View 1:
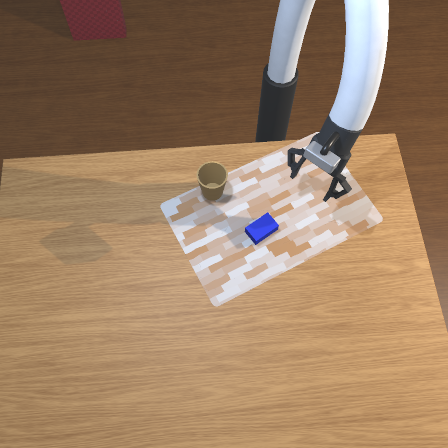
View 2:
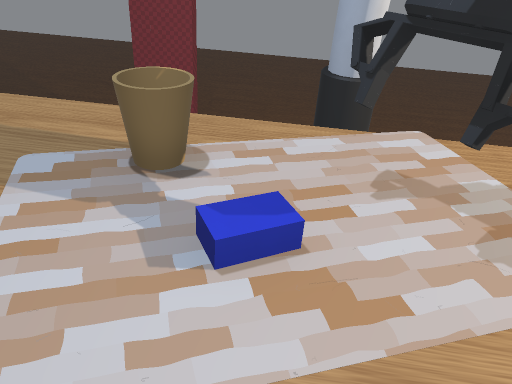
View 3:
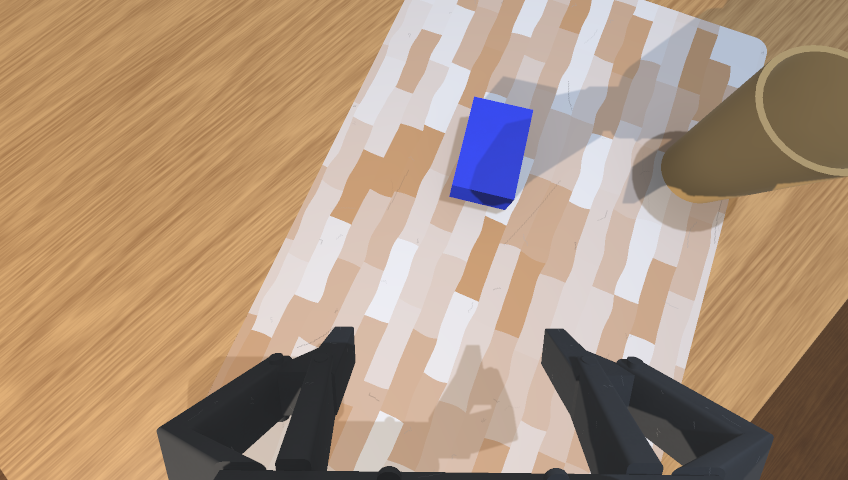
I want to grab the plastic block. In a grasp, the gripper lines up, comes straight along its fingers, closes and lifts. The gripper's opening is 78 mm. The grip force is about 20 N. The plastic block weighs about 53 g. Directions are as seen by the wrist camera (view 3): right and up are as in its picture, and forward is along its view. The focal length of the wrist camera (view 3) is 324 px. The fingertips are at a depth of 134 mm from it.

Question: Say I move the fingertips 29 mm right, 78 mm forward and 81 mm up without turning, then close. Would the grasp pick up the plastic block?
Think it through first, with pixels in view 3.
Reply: Open fingertips: (424, 182) and (543, 183)
Their height above the table: 14 mm
Way in: clear.
The fingers overlap it by 14 mm from their tips.
Width at the pads: 43 mm
Once gripped, the pads press on it about 5° from head-on.
Weight: about 53 g
Center of mass: (489, 154)
The pads can hold that.
Answer: Yes

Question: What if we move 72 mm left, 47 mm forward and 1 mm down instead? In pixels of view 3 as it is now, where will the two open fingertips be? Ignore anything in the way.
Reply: (244, 319) and (383, 320)

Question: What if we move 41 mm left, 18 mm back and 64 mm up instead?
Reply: (228, 184) and (446, 185)

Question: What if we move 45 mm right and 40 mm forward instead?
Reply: (454, 321) and (600, 322)

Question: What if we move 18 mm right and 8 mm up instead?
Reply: (398, 325) and (586, 327)
